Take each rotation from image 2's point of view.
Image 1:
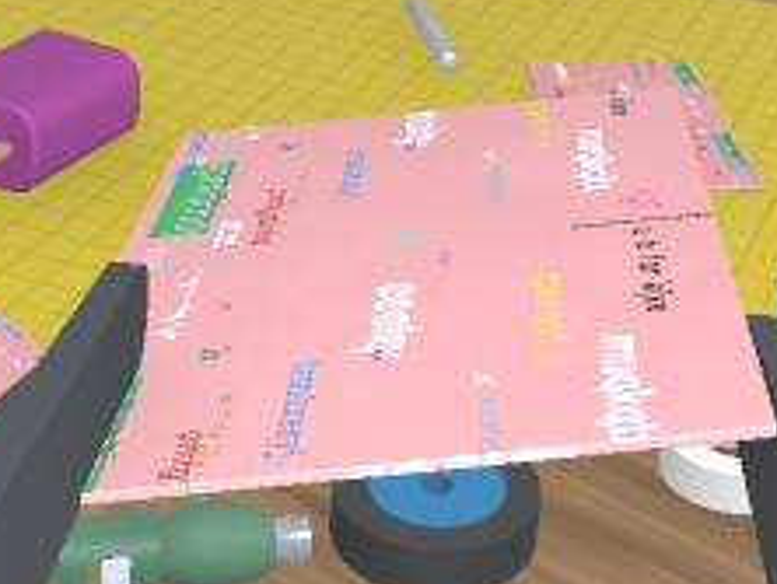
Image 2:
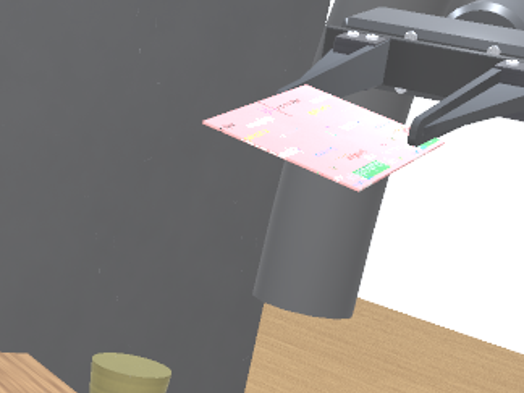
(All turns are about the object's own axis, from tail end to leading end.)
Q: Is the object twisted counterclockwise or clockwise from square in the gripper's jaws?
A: Clockwise
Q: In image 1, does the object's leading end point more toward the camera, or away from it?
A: Away
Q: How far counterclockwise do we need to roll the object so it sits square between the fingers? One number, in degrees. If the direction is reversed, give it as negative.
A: 11
